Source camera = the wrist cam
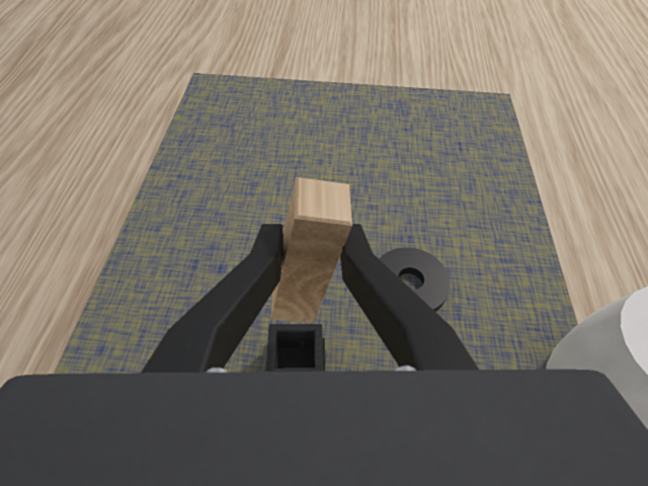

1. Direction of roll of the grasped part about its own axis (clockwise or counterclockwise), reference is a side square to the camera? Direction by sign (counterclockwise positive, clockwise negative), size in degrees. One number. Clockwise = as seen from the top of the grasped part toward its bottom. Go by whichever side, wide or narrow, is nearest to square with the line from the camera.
13

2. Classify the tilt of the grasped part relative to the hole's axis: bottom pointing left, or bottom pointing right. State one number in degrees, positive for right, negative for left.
-11

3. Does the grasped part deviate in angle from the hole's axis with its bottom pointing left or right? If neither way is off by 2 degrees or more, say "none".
Left

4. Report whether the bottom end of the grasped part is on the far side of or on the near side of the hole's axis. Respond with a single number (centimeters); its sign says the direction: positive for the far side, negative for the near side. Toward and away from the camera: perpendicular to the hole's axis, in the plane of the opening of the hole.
1.0

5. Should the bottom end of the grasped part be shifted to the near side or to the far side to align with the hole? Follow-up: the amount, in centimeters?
1.0 cm to the near side

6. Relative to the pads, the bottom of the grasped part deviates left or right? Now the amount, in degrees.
11 degrees left
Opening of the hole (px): x=294, y=348
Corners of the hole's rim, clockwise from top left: x=276, y=330, x=314, y=330, x=314, y=367, x=274, y=367
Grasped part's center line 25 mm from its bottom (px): x=301, y=273
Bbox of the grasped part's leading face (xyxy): [272, 285, 311, 321]
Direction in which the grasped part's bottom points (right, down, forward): [-0.20, 0.61, 0.77]
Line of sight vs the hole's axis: 24 degrees
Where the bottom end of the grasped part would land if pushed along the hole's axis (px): x=294, y=329
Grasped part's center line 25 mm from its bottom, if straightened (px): x=290, y=273
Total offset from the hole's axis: 1.0 cm
